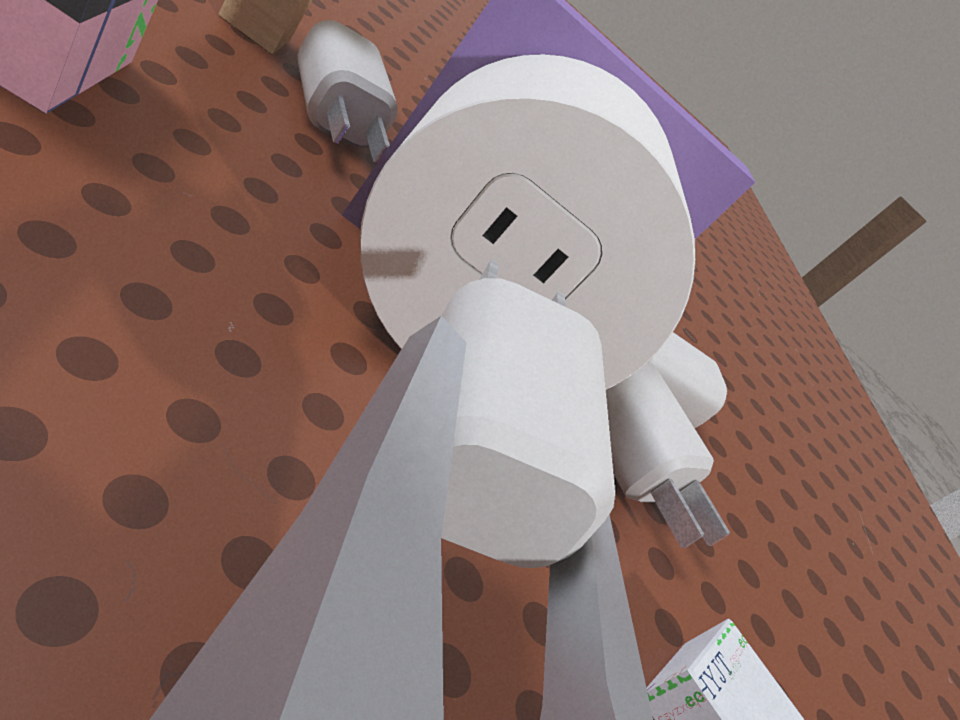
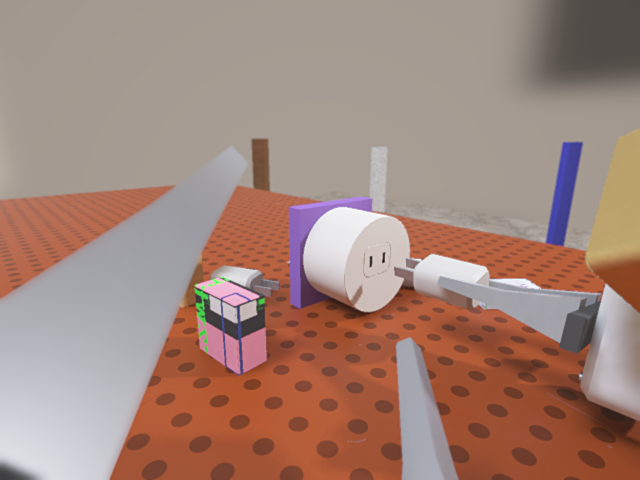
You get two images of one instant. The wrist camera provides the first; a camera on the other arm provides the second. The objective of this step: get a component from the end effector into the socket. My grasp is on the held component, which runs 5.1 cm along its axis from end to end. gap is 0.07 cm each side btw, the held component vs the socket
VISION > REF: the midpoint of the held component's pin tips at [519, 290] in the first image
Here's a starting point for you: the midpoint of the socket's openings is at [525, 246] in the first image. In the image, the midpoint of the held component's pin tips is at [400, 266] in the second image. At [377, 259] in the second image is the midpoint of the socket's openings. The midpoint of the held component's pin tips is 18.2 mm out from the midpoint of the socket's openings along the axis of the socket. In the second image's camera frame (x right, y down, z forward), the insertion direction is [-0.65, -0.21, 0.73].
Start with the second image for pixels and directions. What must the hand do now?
Swing the component's tail end 4 deg to the near side, pivoting on its leading end. Turn it 11 deg clockwise, as seen from its tail end. Shift the component 1 mm to the near side. Then guide it straight in.

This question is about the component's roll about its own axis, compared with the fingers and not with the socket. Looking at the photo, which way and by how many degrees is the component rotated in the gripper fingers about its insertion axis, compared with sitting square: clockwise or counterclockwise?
counterclockwise, 25°

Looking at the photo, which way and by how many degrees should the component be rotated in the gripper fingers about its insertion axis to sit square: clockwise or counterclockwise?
clockwise, 25°

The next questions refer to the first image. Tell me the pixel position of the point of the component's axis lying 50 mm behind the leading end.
[501, 506]

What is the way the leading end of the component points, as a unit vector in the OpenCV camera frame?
[0.08, -0.58, 0.81]

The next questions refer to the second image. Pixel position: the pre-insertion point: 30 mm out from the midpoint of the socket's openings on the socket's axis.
[415, 271]

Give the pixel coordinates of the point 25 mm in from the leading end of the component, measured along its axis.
[436, 276]

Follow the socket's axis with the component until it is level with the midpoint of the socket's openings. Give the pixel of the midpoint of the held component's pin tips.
[378, 259]

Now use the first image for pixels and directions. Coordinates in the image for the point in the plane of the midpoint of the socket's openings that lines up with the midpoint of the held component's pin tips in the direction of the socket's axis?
[528, 247]

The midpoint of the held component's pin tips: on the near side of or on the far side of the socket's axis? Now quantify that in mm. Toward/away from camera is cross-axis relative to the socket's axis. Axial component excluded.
0 mm

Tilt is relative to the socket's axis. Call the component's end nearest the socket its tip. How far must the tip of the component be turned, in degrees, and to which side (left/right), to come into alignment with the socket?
3 degrees, right
